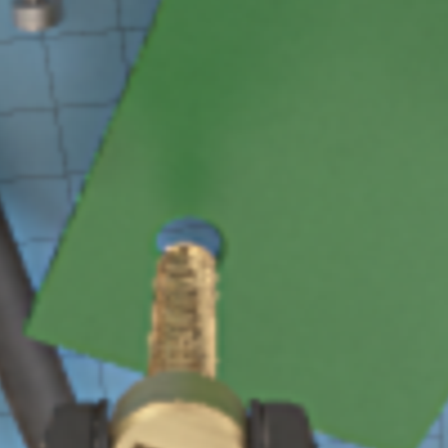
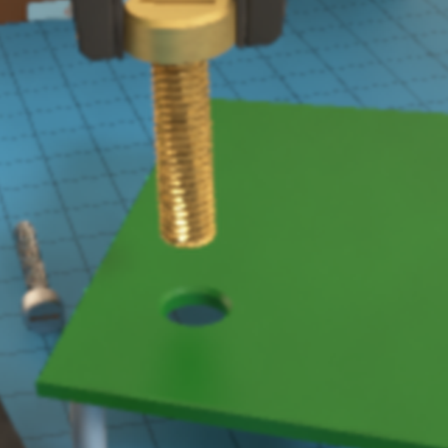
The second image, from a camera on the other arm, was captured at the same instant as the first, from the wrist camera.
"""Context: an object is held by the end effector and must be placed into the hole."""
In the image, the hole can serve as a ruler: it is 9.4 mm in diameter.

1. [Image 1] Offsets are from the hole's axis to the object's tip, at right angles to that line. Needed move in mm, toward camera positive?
-4 mm
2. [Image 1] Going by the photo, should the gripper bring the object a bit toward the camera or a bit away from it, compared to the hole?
A bit away from the camera, 4 mm.
